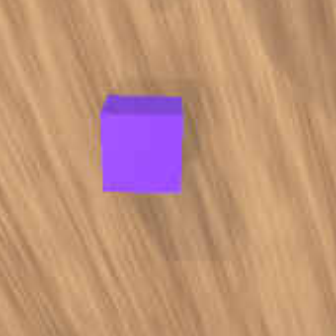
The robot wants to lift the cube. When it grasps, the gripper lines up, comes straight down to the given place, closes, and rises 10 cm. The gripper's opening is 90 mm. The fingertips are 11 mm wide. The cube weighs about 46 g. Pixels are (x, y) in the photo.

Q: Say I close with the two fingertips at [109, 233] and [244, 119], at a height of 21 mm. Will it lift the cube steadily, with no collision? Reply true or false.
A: false
